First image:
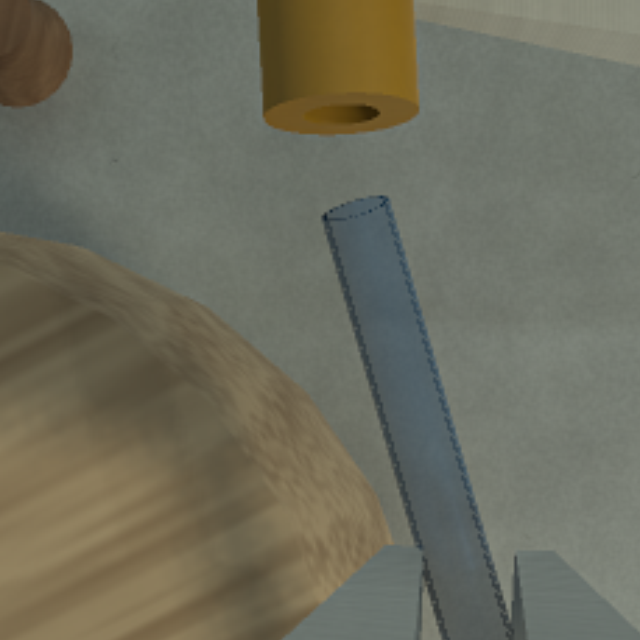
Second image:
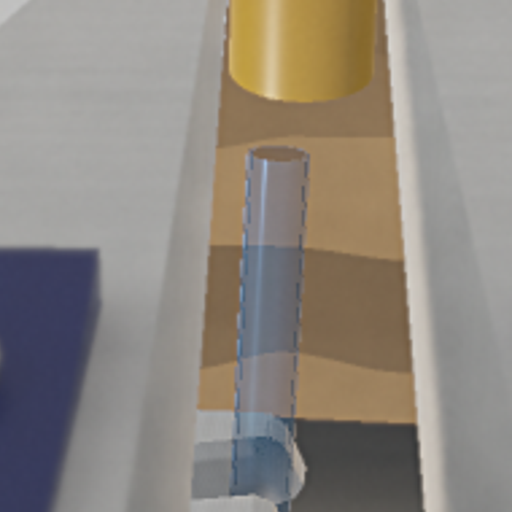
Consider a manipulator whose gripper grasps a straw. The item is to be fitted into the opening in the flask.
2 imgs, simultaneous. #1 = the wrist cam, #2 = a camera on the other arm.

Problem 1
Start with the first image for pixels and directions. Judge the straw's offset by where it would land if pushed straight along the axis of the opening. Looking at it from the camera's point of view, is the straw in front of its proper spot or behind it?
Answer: front
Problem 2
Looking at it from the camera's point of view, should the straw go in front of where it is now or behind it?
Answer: behind
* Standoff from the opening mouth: 8 mm
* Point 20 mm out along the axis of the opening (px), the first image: (354, 357)
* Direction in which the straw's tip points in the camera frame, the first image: [-0.27, -0.96, 0.00]
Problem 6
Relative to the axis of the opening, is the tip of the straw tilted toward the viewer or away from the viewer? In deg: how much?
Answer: Away, 1 degree
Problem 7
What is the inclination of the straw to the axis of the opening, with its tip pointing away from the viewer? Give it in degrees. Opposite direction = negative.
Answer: 1
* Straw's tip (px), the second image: (278, 153)
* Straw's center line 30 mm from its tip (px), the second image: (262, 467)
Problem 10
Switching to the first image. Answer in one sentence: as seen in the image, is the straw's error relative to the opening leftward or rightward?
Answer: Its error is rightward.
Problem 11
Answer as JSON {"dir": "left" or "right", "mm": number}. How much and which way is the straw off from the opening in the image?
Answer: {"dir": "right", "mm": 1}
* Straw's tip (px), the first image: (355, 208)
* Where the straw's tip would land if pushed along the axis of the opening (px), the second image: (280, 72)
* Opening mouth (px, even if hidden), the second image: (301, 69)
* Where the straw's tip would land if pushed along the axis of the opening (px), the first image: (349, 108)
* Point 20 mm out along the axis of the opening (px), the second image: (296, 264)
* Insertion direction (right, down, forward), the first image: [-0.05, -1.00, -0.01]
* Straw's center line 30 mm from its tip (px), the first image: (456, 563)
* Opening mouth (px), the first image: (341, 114)
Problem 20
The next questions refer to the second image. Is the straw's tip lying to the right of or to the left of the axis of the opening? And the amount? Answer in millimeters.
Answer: Left, 2 mm
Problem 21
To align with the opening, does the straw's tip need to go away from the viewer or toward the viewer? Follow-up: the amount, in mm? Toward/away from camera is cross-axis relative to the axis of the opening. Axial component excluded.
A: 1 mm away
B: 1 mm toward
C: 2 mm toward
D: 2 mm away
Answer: A
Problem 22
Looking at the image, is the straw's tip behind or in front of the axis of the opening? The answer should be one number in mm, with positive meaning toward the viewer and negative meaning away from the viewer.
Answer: 1
